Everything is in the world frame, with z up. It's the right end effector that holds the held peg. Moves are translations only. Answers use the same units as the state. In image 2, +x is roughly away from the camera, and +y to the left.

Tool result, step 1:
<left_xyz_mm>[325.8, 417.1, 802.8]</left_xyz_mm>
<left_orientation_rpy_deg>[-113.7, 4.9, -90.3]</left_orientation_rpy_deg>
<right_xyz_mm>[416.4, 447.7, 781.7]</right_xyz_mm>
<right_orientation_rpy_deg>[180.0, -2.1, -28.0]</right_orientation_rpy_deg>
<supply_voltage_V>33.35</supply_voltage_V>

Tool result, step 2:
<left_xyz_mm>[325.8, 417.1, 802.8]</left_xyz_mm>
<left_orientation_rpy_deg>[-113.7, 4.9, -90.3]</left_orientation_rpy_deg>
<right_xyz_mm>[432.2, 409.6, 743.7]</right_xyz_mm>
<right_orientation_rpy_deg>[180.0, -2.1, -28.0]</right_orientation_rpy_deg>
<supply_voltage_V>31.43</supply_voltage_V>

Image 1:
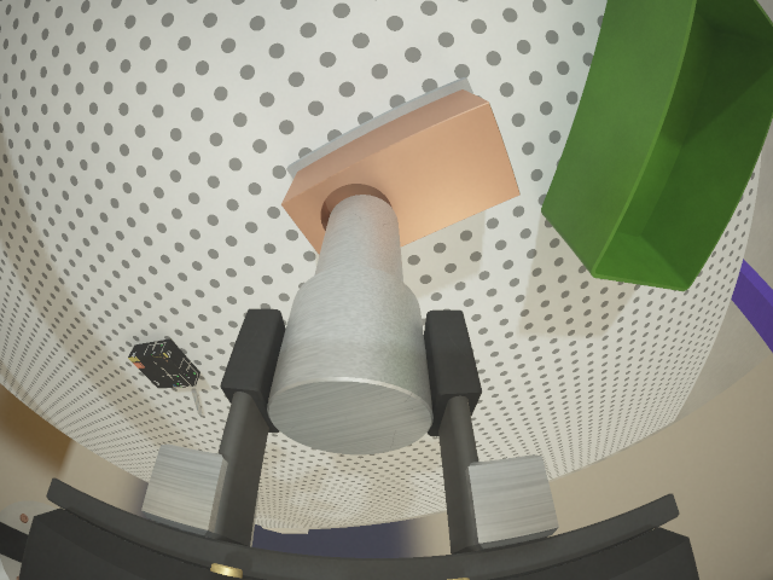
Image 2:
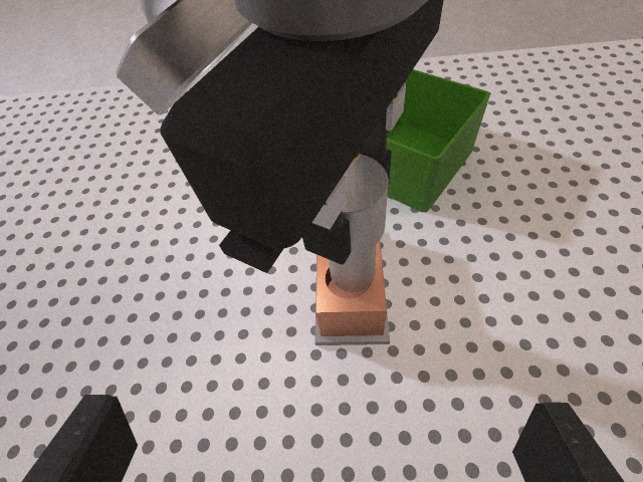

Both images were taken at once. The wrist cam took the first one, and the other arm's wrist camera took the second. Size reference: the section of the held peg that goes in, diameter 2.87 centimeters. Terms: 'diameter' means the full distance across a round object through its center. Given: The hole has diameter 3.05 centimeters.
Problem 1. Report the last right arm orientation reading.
[180.0, -2.1, -28.0]
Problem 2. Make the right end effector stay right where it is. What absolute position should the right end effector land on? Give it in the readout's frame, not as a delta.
[432.2, 409.6, 743.7]
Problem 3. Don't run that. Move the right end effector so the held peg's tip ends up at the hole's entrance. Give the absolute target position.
[430.7, 412.5, 738.9]
